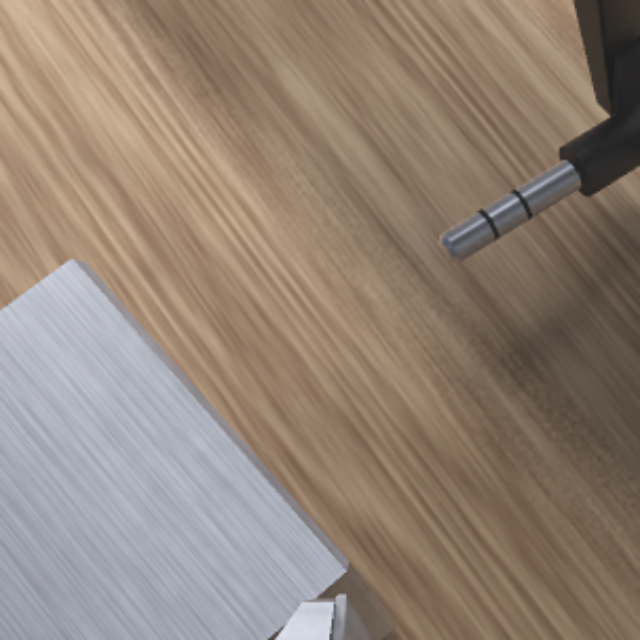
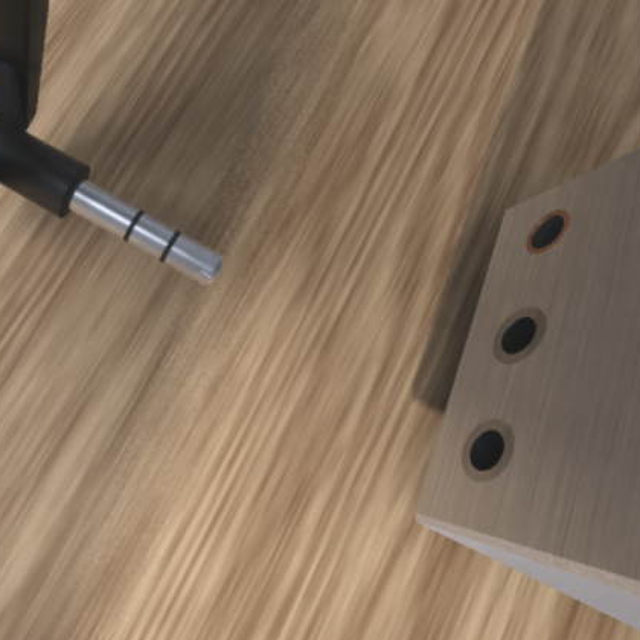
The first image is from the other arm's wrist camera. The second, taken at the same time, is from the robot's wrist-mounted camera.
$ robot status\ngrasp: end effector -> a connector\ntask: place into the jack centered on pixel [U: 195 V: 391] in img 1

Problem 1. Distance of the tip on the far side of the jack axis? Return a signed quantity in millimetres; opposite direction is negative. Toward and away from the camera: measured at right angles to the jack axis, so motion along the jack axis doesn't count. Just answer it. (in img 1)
-3.4

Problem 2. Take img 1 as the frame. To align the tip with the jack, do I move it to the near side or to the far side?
far side

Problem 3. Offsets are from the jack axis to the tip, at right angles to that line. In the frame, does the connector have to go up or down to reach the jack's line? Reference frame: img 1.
It has to go up in the frame.

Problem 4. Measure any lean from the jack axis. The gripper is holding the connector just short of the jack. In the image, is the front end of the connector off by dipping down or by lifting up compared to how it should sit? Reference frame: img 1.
up

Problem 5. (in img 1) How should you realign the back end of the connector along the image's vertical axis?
Tilt it up

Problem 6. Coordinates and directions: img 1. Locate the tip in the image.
(445, 251)

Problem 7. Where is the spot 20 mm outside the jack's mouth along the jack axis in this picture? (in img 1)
(285, 321)

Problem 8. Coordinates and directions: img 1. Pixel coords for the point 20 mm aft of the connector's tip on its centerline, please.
(533, 197)

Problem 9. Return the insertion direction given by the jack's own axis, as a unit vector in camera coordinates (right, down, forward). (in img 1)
[-0.73, 0.64, -0.24]

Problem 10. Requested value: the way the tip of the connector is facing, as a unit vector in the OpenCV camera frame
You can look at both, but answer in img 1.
[-0.80, 0.54, -0.26]

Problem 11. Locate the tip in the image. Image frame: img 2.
(217, 273)

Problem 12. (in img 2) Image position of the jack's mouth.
(486, 450)

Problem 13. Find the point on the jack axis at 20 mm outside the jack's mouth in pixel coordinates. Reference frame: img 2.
(368, 395)

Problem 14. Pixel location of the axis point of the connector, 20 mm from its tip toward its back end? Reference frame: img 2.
(120, 218)

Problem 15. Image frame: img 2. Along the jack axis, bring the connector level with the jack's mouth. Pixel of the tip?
(498, 400)

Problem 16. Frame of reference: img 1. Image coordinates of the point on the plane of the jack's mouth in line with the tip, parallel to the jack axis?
(226, 426)

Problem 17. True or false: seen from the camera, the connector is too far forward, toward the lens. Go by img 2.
False

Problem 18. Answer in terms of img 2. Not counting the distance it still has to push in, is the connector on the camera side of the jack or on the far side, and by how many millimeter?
On the far side, 2.9 mm.
